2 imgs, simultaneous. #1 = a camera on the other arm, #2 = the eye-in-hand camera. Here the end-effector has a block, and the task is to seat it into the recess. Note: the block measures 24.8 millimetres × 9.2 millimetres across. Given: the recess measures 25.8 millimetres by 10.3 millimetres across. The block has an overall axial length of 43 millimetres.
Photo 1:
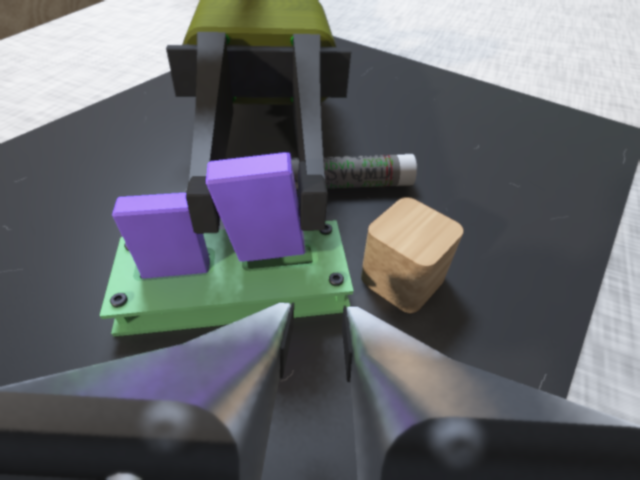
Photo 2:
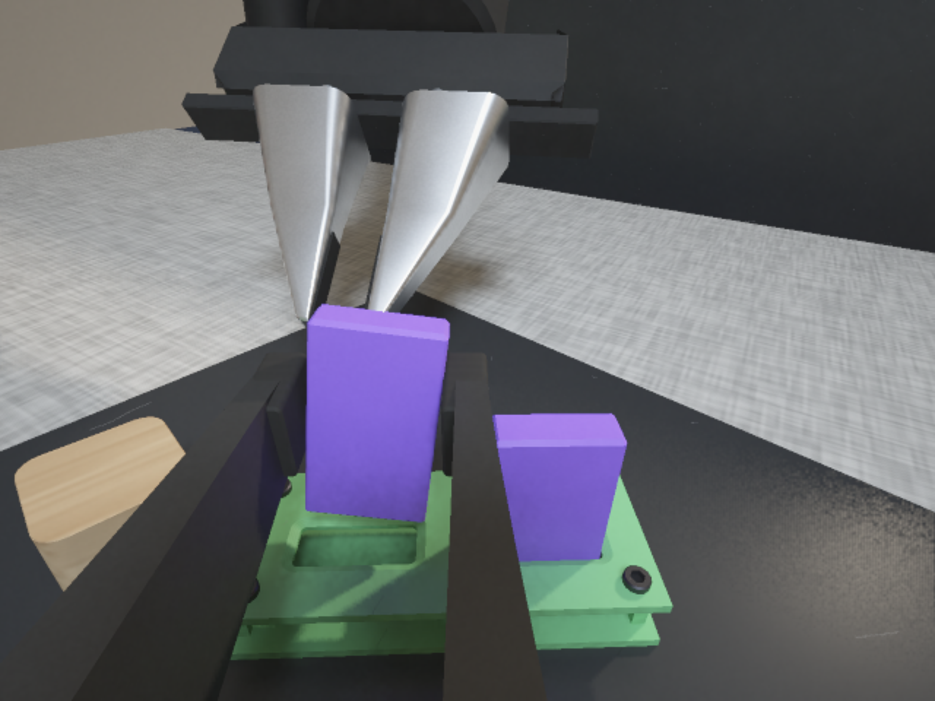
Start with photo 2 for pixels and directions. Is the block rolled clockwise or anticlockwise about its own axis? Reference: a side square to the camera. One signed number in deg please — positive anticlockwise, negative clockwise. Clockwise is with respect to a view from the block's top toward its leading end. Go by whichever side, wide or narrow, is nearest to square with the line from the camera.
-6
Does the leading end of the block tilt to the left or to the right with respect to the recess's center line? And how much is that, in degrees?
left, 8°
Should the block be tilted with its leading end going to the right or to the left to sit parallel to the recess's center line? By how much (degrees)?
right, 8°
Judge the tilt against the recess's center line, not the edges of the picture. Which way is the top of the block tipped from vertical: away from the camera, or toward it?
away
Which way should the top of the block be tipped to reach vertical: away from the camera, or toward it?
toward
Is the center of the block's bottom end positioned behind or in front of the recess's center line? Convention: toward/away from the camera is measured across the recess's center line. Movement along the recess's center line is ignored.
behind
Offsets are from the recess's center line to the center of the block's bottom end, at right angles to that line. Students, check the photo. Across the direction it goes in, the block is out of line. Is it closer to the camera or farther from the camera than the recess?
Farther
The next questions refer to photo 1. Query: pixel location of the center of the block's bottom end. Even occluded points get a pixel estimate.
(272, 249)
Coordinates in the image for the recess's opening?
(279, 254)
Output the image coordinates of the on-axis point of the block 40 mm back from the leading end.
(250, 173)
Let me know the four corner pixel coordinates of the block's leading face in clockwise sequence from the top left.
(242, 244), (301, 237), (303, 253), (241, 260)
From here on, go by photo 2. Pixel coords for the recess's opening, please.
(356, 541)
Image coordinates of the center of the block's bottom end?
(368, 504)
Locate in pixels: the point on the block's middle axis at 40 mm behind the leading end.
(380, 333)
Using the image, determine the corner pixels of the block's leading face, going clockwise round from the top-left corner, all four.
(318, 488), (422, 498), (420, 522), (309, 511)
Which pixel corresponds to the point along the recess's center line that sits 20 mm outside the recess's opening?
(347, 474)
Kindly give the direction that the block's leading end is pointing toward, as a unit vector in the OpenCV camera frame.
[-0.13, 0.90, 0.40]
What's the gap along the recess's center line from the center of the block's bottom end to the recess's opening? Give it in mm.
7.4 mm
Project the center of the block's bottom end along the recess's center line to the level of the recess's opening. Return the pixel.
(370, 528)
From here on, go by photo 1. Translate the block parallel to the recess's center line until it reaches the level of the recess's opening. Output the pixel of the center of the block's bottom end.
(273, 261)
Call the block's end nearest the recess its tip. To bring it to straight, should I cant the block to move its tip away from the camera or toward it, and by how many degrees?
Tip toward the camera, 7°
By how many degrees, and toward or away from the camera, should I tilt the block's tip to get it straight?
7 degrees, toward the camera.
